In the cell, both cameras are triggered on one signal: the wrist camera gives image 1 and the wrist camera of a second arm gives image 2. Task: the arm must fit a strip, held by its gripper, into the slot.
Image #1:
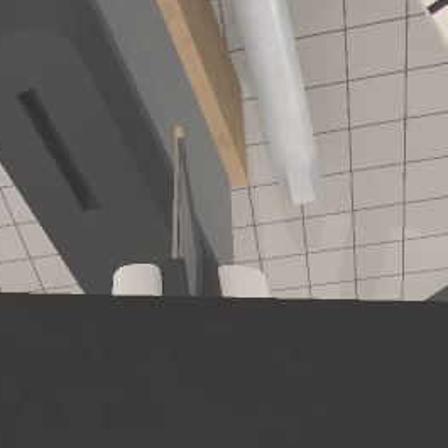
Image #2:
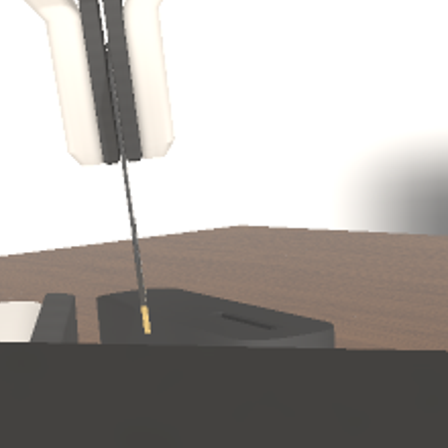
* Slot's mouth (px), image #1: (60, 156)
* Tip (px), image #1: (176, 196)
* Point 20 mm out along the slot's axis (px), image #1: (39, 274)
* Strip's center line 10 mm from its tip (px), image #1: (181, 230)
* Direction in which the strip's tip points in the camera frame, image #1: [0.03, -0.51, 0.86]
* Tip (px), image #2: (144, 306)
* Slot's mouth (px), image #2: (244, 320)
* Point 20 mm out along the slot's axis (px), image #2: (234, 173)
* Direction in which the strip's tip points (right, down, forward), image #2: [0.09, 0.84, 0.53]
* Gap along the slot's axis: 2.6 mm
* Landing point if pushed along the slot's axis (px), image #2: (146, 324)
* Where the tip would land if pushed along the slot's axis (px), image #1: (177, 182)

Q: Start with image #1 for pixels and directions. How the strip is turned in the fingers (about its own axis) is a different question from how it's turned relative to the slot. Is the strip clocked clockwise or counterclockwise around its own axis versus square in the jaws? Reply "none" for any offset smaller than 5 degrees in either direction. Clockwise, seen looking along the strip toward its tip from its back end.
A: none

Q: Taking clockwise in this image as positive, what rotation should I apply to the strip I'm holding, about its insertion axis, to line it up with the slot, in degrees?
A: -22°

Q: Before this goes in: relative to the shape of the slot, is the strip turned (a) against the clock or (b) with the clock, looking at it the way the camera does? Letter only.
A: b

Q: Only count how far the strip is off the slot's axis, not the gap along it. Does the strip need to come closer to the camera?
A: Yes.

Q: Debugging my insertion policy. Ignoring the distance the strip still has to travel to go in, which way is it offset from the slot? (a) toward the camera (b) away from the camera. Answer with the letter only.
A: b

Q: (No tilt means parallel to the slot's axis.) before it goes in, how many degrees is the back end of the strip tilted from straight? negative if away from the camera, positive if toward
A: +18°

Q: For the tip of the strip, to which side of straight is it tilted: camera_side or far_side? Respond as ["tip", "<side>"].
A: ["tip", "far_side"]

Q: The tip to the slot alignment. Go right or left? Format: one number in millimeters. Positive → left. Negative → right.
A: 14.0

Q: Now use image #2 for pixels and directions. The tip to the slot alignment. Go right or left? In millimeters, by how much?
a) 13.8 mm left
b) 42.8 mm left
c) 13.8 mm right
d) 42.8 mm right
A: c

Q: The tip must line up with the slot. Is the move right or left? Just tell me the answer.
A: Right

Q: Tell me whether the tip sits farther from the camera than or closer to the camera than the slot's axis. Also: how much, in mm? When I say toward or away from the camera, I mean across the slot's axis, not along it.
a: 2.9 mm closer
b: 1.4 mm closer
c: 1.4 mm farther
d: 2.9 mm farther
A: d

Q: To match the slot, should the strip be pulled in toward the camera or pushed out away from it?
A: Pulled in
